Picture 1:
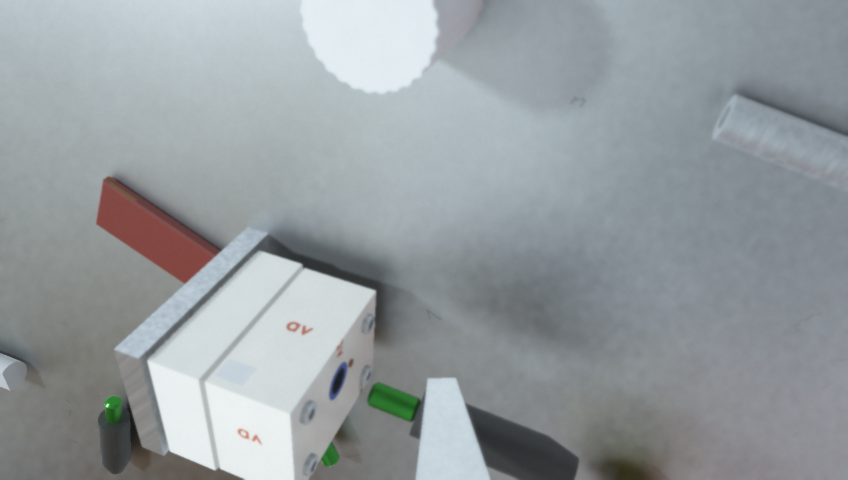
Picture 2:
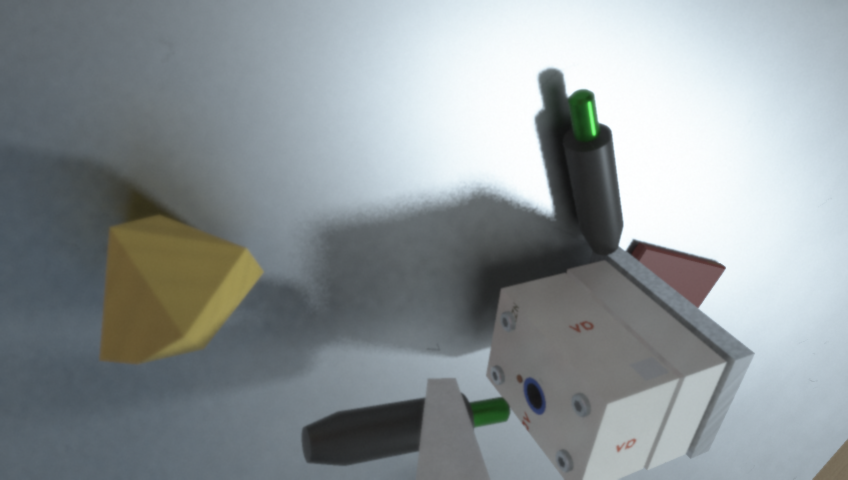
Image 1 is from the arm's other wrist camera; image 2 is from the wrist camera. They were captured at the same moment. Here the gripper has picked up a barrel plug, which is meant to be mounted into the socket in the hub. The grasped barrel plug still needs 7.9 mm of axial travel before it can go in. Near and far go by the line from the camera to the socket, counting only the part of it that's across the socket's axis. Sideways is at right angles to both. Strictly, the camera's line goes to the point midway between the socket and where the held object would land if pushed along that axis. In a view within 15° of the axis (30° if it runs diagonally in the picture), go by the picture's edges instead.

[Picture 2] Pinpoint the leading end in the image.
(505, 408)
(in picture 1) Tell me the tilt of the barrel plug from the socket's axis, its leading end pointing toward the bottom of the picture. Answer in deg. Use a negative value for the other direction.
-2
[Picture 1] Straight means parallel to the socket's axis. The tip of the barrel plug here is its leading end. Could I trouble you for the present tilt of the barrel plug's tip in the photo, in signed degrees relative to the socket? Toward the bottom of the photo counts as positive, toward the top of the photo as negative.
-2°
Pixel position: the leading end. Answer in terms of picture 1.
(370, 392)
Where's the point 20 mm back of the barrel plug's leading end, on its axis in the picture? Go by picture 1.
(458, 427)
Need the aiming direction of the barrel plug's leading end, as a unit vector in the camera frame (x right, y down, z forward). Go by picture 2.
[0.90, -0.04, 0.43]
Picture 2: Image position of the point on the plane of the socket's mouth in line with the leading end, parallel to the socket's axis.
(535, 398)
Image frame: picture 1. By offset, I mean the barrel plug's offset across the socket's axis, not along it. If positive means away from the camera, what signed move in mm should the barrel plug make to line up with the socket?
+0.7 mm
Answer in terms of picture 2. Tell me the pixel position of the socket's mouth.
(534, 396)
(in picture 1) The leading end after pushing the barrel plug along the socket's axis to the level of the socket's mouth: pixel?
(337, 380)
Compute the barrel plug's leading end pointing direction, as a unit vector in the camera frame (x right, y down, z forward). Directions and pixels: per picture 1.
[-0.93, -0.34, 0.12]
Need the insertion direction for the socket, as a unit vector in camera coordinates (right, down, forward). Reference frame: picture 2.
[0.90, -0.18, 0.41]
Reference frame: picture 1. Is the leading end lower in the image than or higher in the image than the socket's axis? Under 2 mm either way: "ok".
ok
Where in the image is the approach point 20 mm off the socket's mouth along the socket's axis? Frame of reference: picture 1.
(423, 411)
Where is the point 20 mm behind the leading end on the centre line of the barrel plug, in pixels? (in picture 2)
(424, 423)
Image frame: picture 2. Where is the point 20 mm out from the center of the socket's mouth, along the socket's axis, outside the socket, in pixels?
(457, 421)
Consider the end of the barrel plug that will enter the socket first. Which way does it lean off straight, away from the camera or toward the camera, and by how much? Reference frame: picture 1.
Toward the camera, 8°
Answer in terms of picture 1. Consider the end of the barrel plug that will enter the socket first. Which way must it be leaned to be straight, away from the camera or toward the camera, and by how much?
Away from the camera, 8°
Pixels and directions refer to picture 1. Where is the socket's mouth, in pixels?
(338, 380)
